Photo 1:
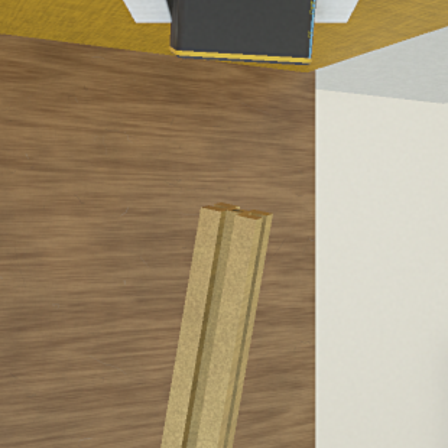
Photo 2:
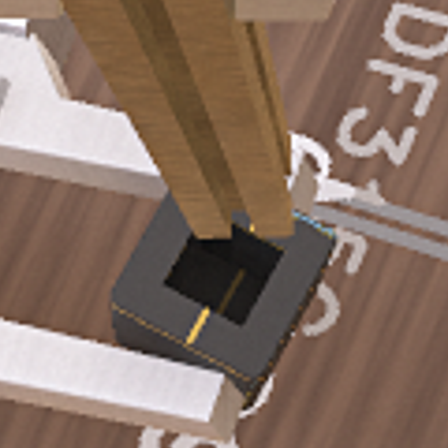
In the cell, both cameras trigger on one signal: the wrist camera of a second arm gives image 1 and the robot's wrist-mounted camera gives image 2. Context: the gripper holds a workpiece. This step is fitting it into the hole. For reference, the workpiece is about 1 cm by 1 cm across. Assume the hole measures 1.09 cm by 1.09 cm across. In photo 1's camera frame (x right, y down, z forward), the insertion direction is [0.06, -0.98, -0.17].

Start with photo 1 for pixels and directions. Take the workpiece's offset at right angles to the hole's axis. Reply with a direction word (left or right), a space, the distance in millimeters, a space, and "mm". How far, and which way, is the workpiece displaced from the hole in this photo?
right 2.0 mm

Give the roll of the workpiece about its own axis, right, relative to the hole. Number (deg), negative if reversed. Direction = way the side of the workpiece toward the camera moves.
-29

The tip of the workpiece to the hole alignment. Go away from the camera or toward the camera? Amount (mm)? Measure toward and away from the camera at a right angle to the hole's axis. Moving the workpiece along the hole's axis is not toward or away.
0.4 mm toward

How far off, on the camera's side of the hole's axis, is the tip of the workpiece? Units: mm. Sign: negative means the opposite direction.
-0.4

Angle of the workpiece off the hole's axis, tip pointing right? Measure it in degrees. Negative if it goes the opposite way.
6

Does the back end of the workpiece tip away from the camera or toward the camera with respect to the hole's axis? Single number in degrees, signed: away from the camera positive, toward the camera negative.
-6
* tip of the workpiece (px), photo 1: (237, 210)
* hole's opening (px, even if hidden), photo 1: (235, 58)
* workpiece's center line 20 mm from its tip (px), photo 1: (218, 321)
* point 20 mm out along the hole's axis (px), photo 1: (228, 175)
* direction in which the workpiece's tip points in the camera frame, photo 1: [0.17, -0.98, -0.06]
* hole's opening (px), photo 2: (224, 266)
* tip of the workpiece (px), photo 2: (244, 190)
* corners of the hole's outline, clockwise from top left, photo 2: (205, 206), (285, 249), (242, 327), (162, 284)
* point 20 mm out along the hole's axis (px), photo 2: (231, 222)
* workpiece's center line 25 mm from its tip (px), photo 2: (220, 128)
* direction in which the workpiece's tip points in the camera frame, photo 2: [0.14, 0.10, 0.99]
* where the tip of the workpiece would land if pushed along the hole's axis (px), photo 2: (233, 252)
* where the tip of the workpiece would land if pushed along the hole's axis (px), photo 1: (247, 59)

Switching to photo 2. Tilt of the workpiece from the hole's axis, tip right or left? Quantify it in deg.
8 degrees right

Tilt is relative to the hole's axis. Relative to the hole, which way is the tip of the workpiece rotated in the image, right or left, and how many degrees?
Right, 8 degrees
